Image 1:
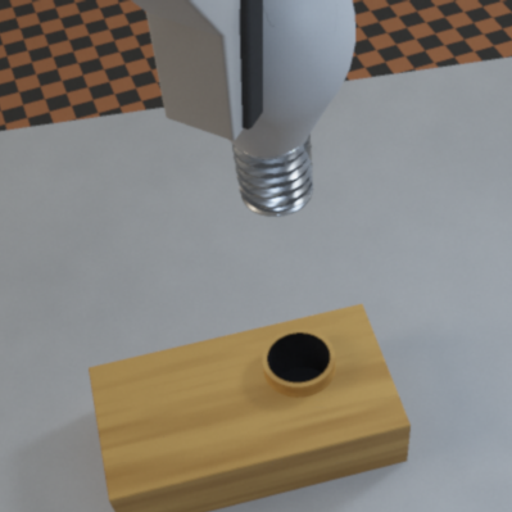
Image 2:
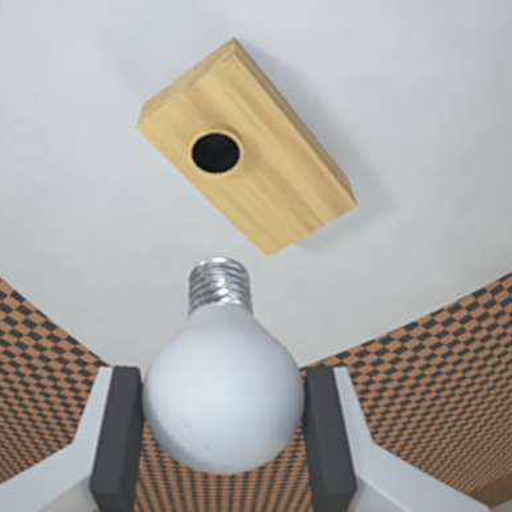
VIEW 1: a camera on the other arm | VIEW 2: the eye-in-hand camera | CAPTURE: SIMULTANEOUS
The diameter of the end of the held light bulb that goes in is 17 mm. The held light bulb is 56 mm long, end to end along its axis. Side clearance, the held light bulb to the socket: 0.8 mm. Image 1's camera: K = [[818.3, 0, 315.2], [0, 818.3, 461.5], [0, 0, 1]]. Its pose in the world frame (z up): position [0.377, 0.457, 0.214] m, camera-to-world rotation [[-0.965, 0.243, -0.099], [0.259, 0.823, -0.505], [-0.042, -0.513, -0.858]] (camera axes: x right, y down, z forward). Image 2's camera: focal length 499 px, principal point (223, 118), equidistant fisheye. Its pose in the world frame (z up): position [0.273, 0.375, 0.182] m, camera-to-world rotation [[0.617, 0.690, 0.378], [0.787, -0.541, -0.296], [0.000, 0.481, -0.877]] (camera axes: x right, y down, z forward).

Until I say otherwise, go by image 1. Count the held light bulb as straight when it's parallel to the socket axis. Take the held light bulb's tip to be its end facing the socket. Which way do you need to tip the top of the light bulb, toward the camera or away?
away
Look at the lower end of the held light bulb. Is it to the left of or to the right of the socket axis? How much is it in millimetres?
left, 1 mm
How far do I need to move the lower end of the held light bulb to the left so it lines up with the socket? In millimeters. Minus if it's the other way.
-1
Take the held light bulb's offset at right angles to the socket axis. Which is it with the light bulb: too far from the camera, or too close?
Too close to the camera, 1 mm.
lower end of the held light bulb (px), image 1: (277, 192)
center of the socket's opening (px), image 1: (298, 357)
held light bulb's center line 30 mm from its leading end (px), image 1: (263, 72)
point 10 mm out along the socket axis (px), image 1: (296, 335)
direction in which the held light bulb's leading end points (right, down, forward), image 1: [0.05, 0.49, 0.87]
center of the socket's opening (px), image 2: (215, 153)
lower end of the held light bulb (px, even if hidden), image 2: (219, 276)
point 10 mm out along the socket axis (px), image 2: (215, 169)
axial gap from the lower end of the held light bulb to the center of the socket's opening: 62 mm
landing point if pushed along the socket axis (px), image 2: (220, 155)
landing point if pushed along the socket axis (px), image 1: (294, 361)
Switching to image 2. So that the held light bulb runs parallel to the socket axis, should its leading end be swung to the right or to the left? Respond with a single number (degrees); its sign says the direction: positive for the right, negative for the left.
2
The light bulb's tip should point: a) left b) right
b
